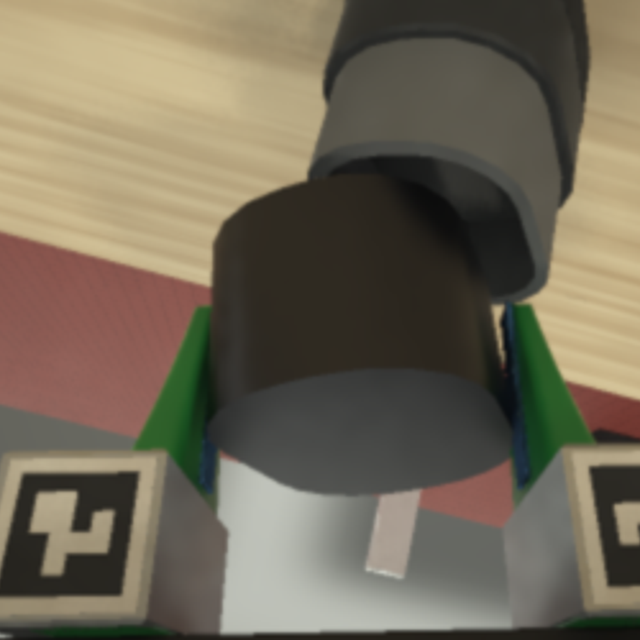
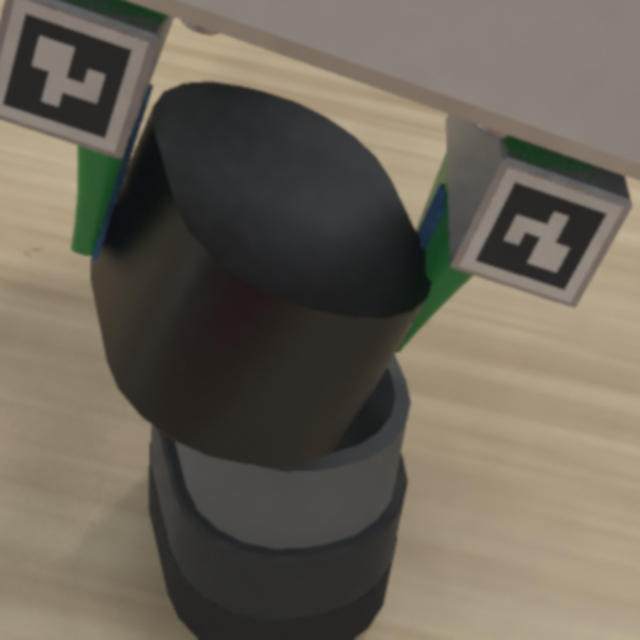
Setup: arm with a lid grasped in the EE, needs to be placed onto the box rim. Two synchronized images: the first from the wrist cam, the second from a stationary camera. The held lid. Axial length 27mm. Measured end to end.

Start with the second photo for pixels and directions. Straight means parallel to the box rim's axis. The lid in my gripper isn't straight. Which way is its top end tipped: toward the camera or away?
Away from the camera.

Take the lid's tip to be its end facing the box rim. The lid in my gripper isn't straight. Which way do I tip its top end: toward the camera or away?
Toward the camera.

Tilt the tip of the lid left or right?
Right

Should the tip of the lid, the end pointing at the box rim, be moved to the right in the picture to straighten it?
Yes

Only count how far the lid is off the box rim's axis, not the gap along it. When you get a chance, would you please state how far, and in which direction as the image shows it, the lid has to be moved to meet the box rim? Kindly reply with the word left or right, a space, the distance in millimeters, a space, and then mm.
right 10.0 mm

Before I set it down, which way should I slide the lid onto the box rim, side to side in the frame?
Right

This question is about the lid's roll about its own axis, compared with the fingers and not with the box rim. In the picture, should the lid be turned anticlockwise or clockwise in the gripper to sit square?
clockwise

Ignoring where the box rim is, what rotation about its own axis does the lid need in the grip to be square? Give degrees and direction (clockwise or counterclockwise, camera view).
19° clockwise

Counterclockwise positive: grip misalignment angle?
+19°

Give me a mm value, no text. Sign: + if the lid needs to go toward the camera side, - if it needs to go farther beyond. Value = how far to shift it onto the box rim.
-4.4
